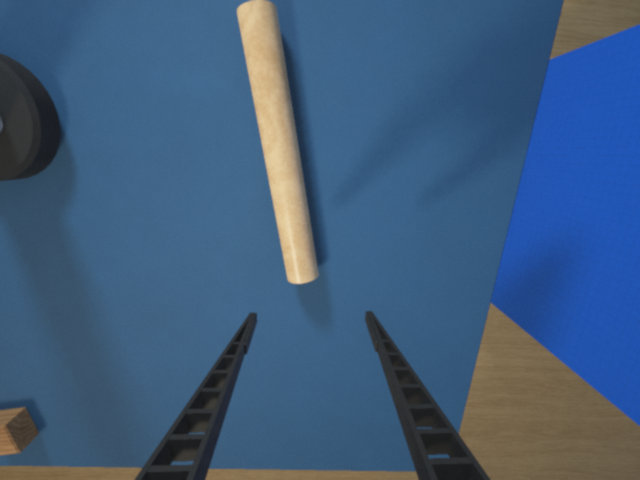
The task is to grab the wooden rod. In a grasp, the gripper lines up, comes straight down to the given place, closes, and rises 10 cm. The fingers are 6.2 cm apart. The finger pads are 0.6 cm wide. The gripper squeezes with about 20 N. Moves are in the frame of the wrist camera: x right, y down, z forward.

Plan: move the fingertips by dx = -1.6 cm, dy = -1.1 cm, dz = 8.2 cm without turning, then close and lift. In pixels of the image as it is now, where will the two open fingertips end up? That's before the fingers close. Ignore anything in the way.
[259, 279] and [332, 278]

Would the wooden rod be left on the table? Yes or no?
Yes

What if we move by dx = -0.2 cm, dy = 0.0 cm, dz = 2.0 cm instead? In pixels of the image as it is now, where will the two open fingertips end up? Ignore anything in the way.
[261, 309] and [358, 308]

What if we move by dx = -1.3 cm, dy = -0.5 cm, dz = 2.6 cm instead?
[245, 298] and [339, 297]
